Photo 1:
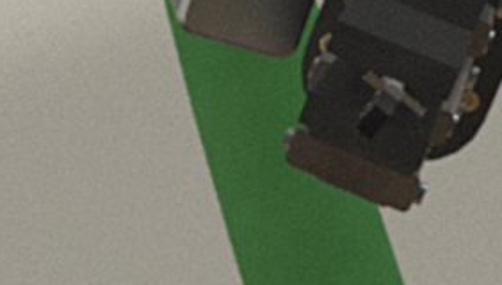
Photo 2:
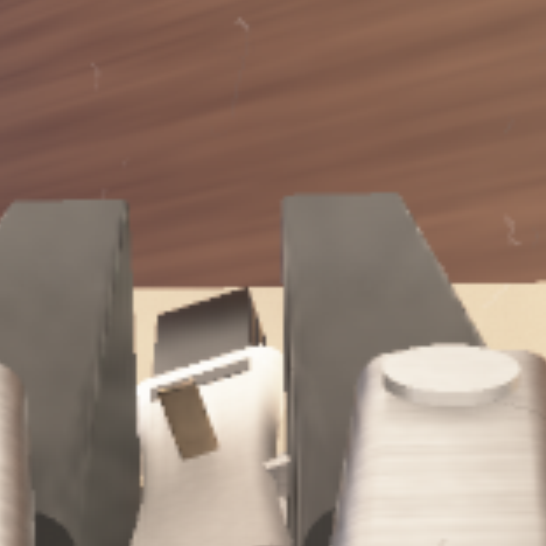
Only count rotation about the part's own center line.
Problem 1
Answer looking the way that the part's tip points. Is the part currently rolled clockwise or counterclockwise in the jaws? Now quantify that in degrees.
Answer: Counterclockwise, 17°
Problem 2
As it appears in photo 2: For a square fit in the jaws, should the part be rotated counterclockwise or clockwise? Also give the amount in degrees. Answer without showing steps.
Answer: Clockwise, 17°
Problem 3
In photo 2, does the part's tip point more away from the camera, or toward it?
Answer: Away
